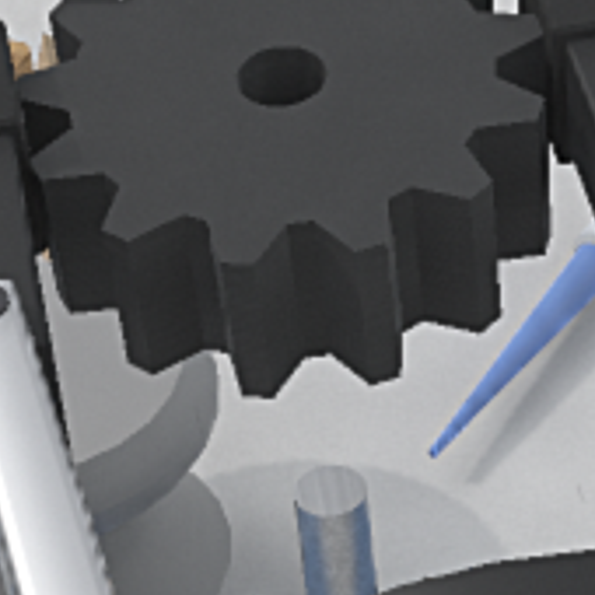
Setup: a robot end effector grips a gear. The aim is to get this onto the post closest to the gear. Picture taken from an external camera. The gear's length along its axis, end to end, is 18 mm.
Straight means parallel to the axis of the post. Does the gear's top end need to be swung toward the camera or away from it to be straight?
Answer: The top end needs to be swung away from the camera.
